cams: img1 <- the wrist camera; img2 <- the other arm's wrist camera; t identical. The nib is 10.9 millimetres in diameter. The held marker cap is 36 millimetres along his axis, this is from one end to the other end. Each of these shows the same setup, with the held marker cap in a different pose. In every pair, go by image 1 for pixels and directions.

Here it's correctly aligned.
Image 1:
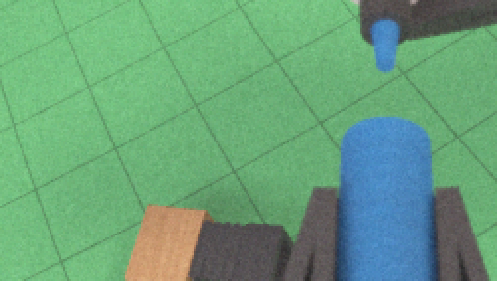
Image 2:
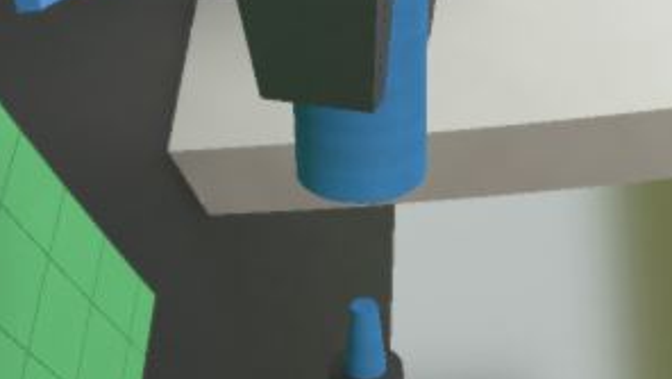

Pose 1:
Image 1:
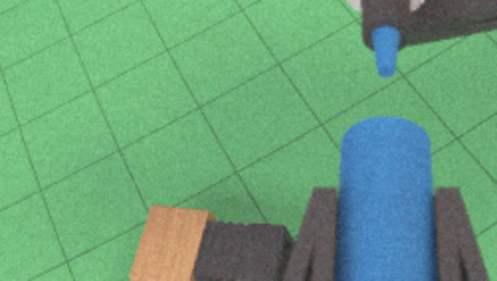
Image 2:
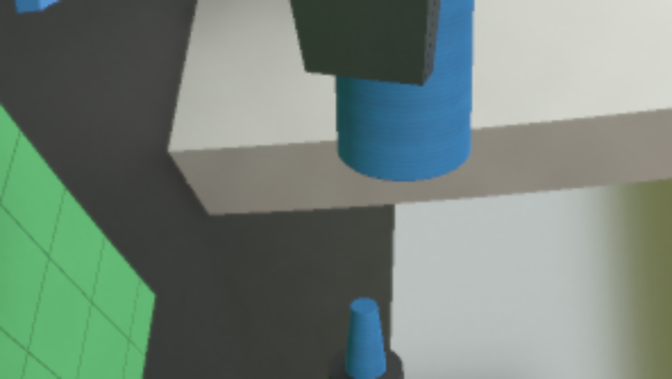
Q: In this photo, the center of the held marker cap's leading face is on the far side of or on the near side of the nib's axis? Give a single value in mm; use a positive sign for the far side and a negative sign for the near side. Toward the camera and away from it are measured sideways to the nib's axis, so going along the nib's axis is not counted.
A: -5.1
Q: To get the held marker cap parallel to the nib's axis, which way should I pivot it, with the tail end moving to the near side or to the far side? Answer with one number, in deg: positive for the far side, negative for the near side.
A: 0

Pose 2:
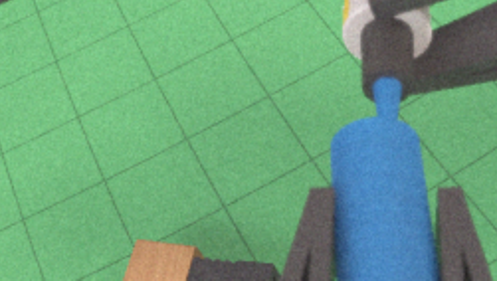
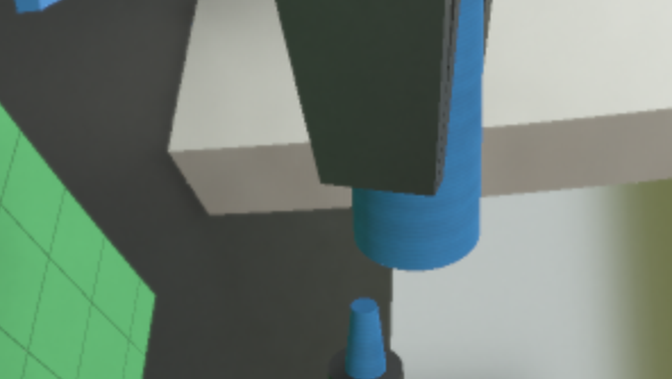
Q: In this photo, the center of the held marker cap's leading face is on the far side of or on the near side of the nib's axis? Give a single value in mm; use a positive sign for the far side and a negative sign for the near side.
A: -6.1
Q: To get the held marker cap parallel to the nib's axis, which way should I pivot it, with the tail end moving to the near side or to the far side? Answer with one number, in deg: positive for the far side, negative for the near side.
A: 0
